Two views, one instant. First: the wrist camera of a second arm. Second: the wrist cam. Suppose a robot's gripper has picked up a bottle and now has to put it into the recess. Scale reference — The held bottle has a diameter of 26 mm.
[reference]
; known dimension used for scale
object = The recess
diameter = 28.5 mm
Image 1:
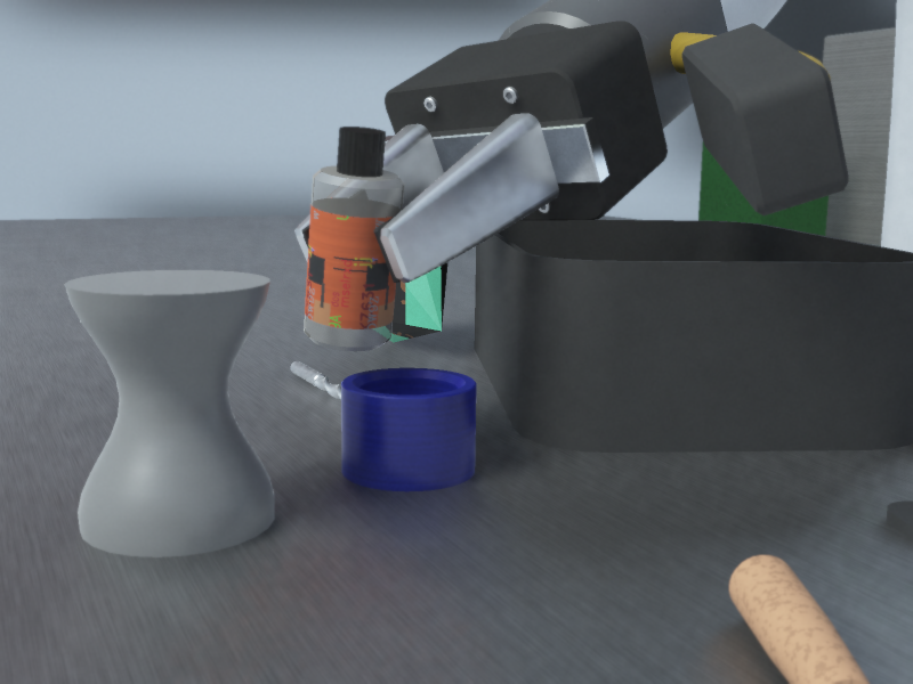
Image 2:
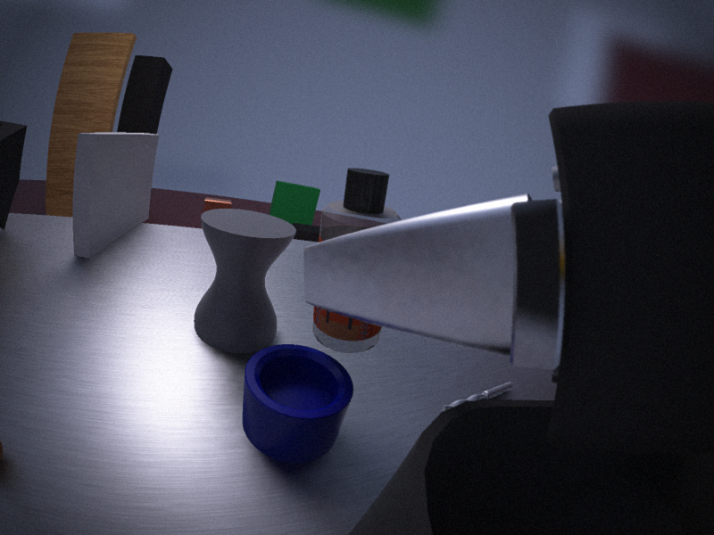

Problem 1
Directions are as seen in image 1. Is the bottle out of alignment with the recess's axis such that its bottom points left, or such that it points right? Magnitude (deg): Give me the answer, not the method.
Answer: 5 degrees left
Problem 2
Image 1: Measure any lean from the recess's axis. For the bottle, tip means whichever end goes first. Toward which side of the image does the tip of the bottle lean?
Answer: Left
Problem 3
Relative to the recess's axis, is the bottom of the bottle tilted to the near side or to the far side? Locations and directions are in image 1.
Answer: Far side
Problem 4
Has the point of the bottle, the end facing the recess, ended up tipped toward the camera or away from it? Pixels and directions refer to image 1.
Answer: Away from it
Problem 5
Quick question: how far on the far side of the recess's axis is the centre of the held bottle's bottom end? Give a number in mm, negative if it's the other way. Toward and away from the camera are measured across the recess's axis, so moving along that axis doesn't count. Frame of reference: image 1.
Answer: 14.4
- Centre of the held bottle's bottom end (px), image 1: [347, 338]
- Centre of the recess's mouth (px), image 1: [408, 381]
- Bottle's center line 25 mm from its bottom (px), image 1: [353, 257]
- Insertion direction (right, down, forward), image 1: [-0.01, 0.98, 0.19]
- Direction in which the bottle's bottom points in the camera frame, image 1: [-0.10, 0.94, 0.32]
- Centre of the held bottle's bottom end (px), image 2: [345, 334]
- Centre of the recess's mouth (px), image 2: [300, 376]
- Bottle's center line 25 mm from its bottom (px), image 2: [353, 277]
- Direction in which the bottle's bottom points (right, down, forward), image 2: [-0.14, 0.89, 0.43]
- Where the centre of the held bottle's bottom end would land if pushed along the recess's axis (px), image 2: [339, 354]
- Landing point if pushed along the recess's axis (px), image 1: [347, 371]
